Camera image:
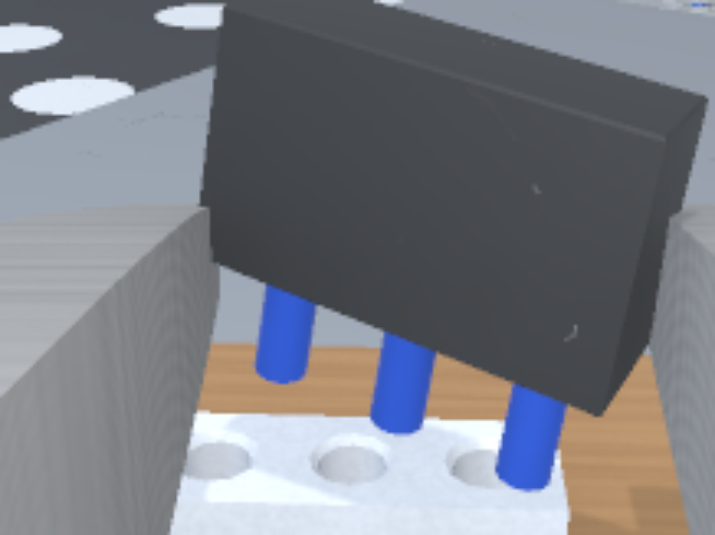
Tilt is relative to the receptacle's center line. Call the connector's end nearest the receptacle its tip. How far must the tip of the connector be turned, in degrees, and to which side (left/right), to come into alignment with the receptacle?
7 degrees, right
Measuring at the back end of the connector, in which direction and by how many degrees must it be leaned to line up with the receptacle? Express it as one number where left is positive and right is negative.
+7°
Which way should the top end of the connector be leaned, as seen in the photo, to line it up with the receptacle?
Left
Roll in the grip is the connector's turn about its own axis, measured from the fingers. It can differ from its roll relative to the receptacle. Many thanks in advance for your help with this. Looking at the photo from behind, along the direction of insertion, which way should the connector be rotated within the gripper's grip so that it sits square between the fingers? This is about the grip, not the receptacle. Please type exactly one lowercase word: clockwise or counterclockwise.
counterclockwise
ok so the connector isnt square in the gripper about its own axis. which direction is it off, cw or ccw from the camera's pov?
cw
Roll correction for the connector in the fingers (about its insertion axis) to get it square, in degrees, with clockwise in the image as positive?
-26°
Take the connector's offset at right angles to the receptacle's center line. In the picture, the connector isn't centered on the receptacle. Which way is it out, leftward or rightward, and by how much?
Rightward, 3.8 mm
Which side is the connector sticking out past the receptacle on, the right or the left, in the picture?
right
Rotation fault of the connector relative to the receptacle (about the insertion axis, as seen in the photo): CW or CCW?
CW
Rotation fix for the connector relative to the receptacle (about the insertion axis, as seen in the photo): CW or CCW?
CCW
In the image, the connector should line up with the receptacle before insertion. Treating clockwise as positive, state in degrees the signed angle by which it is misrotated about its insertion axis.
+26°
